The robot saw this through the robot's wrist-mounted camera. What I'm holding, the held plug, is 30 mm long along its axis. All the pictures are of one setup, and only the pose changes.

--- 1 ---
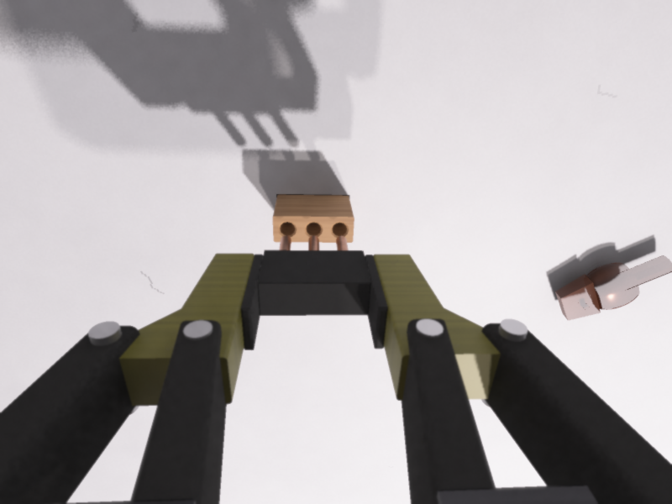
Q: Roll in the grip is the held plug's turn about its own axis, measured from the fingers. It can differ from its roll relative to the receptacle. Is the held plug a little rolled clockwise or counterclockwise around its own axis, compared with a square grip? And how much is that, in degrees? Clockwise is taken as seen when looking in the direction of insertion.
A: 0.0 deg
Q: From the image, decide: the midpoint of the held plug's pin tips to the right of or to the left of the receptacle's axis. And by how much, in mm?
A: 0.0 mm
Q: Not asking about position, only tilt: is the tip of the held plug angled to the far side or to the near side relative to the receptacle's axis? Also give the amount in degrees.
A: 0.0 deg
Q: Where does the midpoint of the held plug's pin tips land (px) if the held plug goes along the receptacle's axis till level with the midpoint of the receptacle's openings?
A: [313, 229]

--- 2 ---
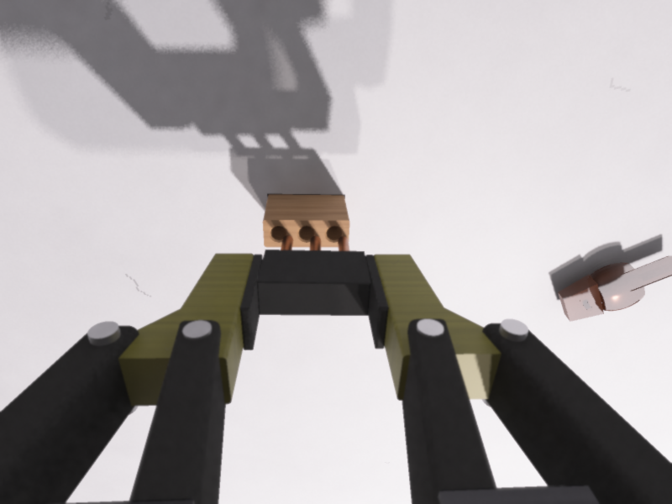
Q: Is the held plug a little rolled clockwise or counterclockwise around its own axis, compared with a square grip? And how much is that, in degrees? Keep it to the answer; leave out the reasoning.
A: 0.0 deg
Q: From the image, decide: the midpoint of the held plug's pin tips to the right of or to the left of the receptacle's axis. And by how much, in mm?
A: Right, 2.5 mm
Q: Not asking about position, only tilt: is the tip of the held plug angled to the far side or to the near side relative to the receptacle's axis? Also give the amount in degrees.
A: Far side, 2.6 deg
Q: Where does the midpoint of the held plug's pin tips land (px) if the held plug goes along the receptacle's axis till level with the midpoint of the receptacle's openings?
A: [315, 239]

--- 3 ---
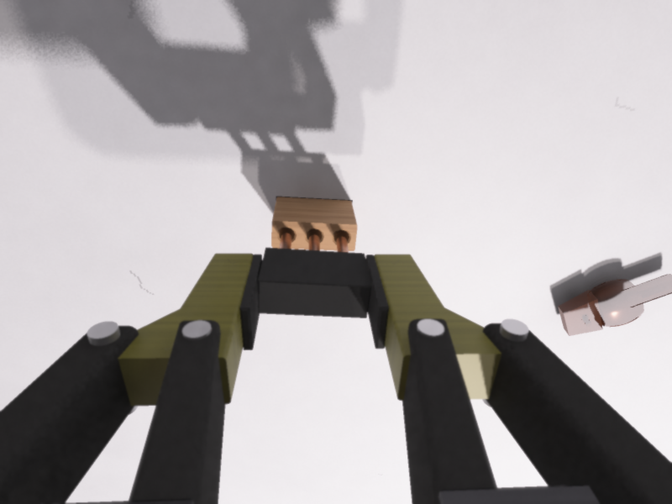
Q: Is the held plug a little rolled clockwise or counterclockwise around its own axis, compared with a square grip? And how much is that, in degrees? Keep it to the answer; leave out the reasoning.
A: Clockwise, 3.3 deg
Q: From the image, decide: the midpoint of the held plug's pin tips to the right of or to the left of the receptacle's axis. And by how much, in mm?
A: 0.0 mm
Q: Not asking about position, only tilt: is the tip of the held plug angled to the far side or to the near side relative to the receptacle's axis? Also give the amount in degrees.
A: 0.0 deg
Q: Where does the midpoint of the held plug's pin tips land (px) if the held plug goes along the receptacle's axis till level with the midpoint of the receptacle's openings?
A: [314, 238]

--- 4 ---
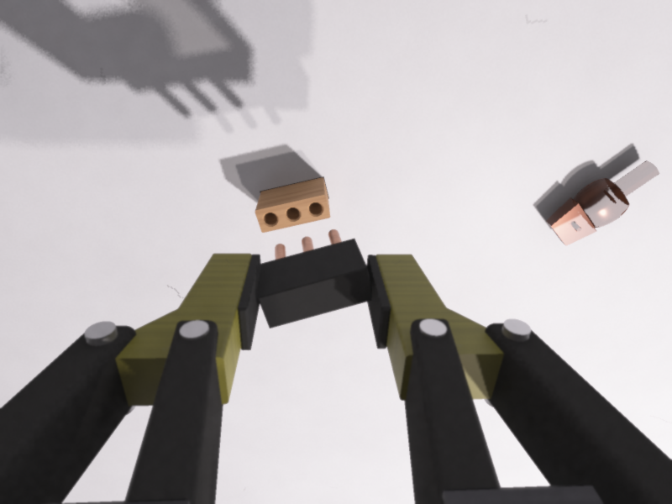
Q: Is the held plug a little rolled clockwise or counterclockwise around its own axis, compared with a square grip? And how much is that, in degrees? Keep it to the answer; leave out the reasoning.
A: Counterclockwise, 14.8 deg
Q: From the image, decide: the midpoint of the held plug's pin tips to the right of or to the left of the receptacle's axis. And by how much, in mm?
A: Right, 4.8 mm
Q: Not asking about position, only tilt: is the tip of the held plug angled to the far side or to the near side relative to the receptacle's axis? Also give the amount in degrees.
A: Far side, 1.4 deg
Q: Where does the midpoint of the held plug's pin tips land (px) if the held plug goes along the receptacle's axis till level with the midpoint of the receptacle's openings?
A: [307, 209]

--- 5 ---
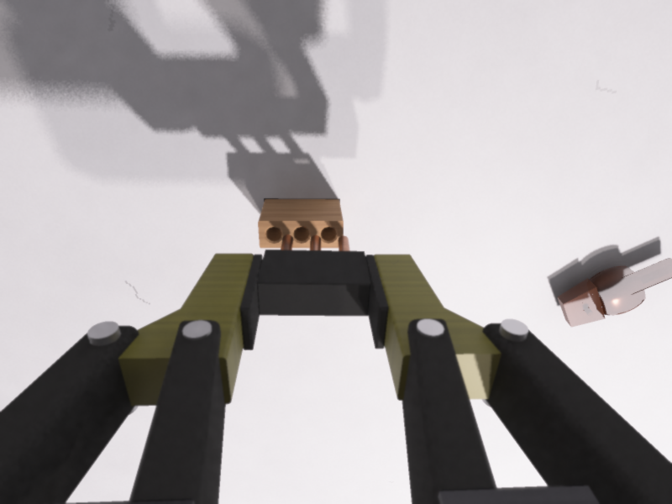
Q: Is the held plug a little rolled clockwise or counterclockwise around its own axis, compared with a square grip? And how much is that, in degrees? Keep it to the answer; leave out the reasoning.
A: 0.0 deg
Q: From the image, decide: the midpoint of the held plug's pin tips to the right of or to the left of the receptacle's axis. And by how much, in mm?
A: Right, 4.2 mm
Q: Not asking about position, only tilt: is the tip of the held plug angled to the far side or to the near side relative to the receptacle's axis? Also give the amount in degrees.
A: Near side, 1.9 deg
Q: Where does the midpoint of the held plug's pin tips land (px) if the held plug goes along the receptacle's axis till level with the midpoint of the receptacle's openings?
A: [315, 237]

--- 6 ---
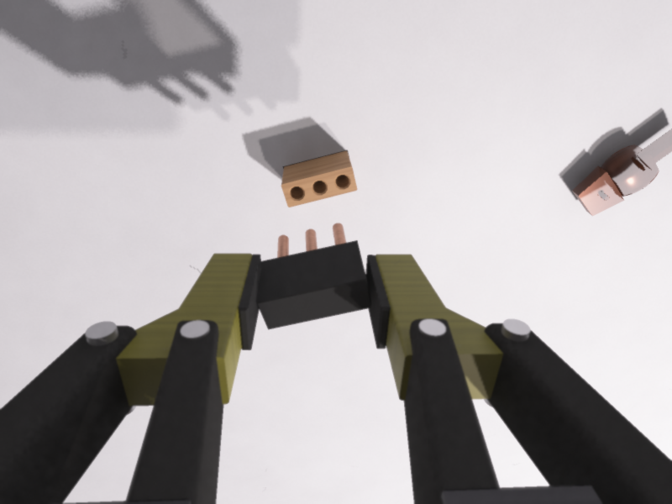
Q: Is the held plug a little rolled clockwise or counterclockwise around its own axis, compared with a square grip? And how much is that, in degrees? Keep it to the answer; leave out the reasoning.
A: Counterclockwise, 13.8 deg
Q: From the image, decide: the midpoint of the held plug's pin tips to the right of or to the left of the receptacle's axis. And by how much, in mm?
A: Left, 3.5 mm
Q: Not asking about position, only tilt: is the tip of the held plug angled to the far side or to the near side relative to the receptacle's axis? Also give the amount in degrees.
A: Near side, 5.7 deg
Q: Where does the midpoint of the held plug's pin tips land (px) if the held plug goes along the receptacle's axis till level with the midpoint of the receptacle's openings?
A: [309, 198]

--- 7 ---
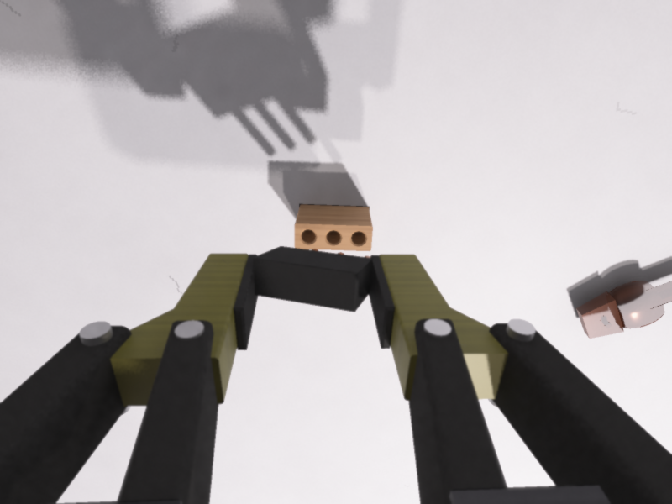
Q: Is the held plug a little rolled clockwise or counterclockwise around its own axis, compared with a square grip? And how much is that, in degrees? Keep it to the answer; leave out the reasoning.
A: Clockwise, 2.9 deg
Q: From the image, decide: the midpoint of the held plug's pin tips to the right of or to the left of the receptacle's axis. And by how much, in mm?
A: Right, 2.3 mm
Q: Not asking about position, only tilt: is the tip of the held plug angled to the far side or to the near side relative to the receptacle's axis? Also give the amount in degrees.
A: Far side, 13.3 deg
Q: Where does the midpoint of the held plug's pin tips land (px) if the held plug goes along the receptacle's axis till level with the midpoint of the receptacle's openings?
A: [340, 241]

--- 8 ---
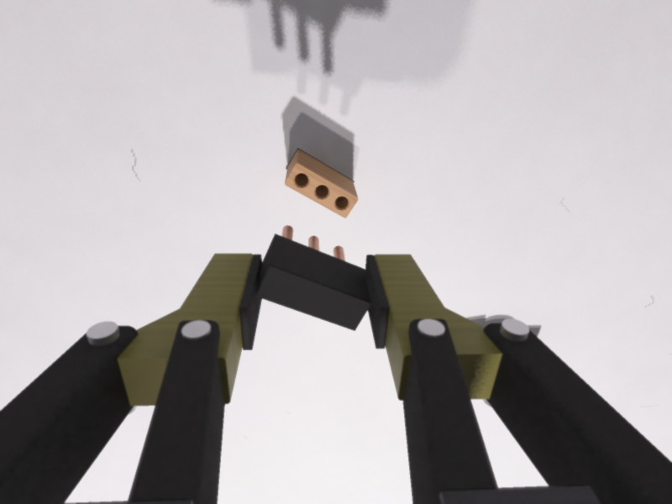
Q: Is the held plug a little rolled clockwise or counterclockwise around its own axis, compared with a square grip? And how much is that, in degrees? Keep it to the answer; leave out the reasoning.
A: Clockwise, 23.5 deg
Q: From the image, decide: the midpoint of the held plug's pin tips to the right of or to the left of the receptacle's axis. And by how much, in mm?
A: Left, 3.3 mm
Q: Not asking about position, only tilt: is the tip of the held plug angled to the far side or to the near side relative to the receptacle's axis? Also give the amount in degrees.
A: 0.0 deg
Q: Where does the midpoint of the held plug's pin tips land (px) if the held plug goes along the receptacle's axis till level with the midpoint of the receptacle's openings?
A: [313, 207]
